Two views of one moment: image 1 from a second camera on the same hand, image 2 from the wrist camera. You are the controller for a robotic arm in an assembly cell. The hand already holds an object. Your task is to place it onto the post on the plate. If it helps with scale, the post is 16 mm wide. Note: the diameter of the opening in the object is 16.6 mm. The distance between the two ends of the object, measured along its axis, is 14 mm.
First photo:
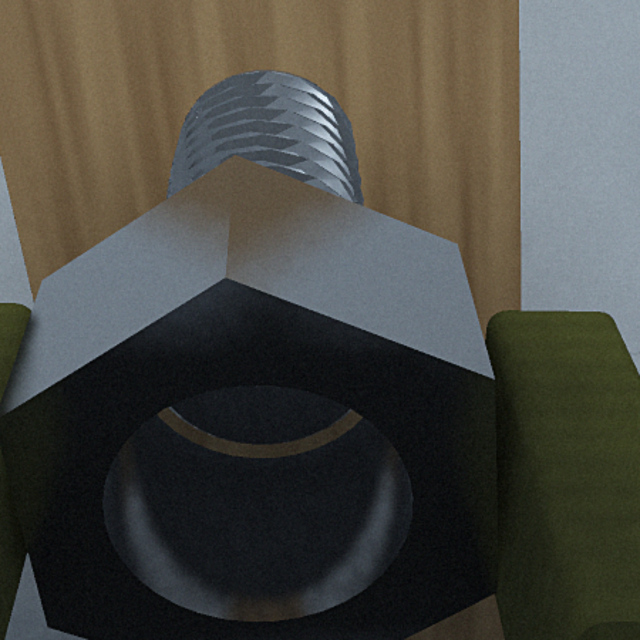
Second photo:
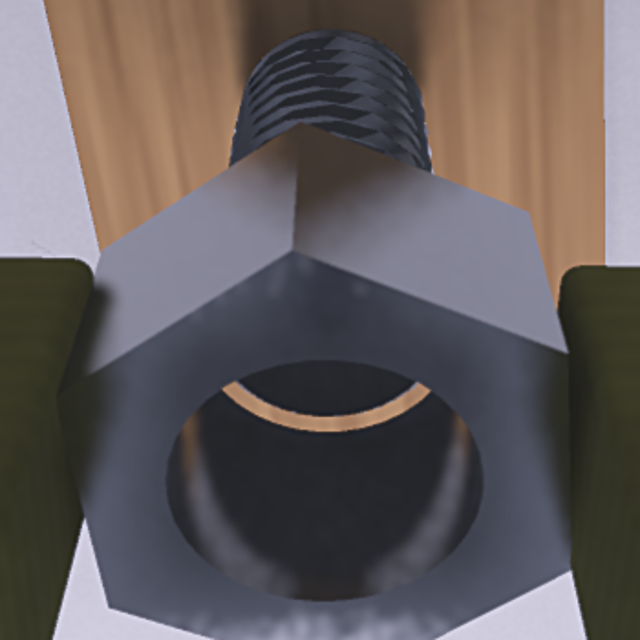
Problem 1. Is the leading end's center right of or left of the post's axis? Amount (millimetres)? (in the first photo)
0.0 mm

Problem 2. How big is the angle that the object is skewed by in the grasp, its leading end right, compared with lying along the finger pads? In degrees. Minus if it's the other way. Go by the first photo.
0
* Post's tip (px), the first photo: (261, 356)
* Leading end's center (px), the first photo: (261, 357)
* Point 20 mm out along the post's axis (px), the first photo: (256, 603)
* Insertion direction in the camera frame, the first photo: [-0.02, -0.43, 0.90]
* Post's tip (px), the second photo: (327, 326)
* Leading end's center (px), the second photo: (327, 328)
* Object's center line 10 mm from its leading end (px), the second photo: (326, 439)
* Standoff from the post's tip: 0.2 mm
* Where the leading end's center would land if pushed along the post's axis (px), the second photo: (327, 326)
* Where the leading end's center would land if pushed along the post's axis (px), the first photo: (261, 355)
